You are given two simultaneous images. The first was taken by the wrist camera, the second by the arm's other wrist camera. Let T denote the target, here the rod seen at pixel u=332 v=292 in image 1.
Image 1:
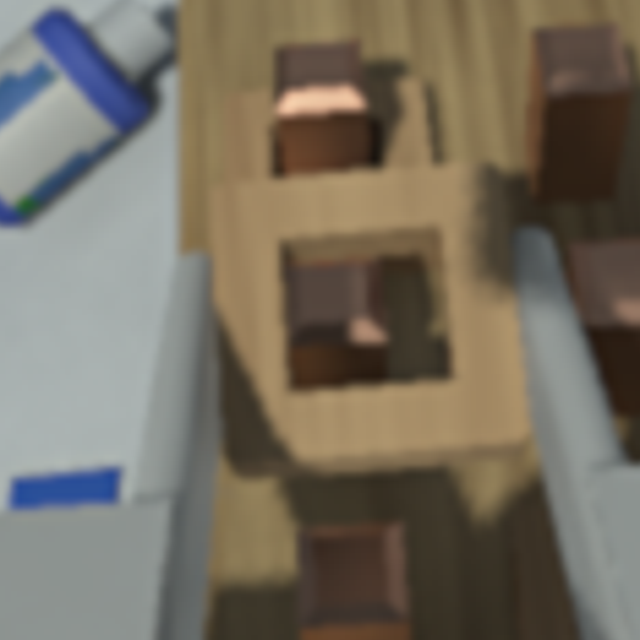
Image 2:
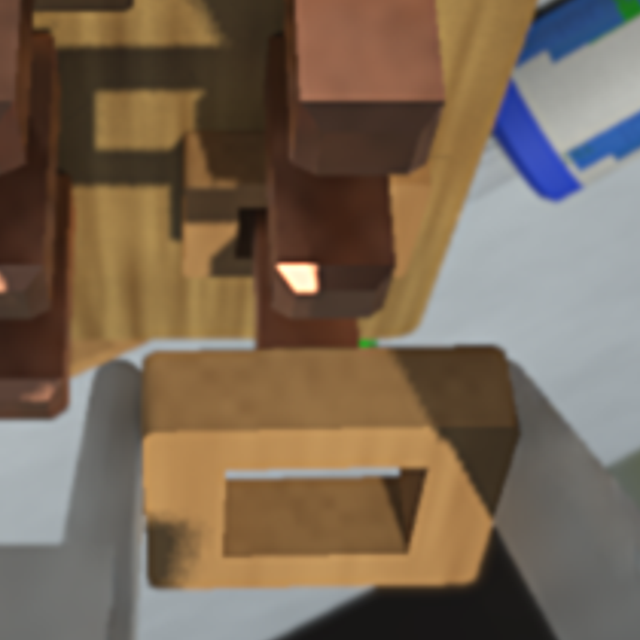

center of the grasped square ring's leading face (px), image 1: [368, 330]
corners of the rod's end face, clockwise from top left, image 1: [297, 267], [364, 262], [368, 319], [300, 324]
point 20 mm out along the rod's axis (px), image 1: [322, 202]
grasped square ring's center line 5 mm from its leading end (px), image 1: [366, 316]
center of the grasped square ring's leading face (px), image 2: [314, 433]
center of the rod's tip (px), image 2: [332, 305]
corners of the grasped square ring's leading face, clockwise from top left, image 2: [141, 348], [508, 342], [462, 506], [146, 512]
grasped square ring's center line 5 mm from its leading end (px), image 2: [318, 486]
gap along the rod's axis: 18.2 mm
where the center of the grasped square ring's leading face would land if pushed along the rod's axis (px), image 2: [305, 245]
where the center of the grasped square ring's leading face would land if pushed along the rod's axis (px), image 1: [374, 406]

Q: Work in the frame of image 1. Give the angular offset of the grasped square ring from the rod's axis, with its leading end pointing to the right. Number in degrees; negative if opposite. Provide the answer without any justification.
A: 1

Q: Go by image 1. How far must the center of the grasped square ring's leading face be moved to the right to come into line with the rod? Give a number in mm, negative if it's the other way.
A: -3.6

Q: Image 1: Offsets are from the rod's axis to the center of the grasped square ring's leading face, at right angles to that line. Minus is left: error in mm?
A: 3.6 mm

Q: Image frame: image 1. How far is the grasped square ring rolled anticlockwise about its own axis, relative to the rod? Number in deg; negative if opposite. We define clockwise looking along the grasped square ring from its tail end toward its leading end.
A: 0

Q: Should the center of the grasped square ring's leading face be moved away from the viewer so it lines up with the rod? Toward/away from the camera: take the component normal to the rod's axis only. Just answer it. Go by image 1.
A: yes

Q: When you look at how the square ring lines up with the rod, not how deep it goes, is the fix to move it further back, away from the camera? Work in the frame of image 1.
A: Yes

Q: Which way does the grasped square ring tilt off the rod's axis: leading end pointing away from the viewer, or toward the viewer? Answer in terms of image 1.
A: away

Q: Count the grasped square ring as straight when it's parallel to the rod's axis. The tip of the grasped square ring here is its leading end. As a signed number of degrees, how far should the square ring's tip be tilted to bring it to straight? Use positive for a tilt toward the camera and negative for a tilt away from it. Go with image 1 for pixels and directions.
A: +11°
